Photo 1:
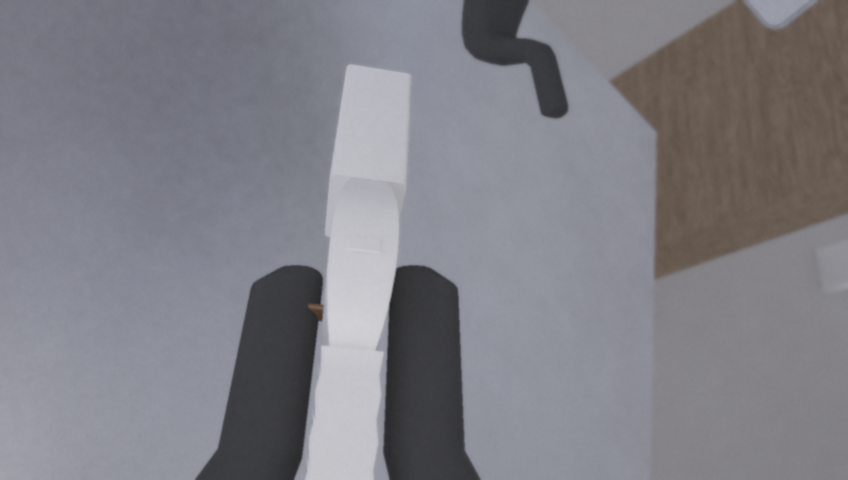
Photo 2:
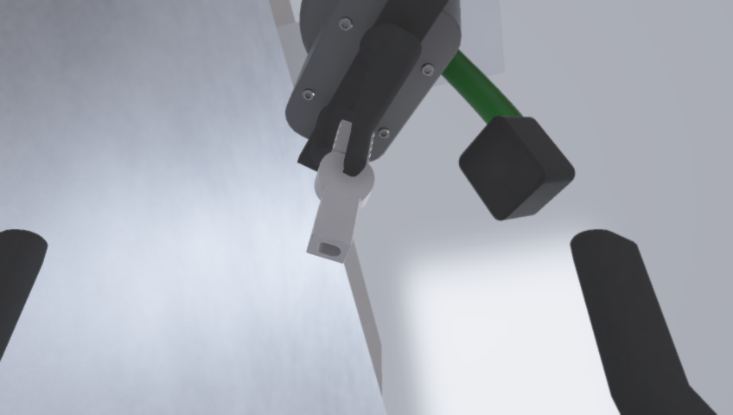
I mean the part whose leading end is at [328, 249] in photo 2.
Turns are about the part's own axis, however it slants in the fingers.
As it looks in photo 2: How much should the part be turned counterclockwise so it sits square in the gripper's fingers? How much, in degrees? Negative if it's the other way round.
-10
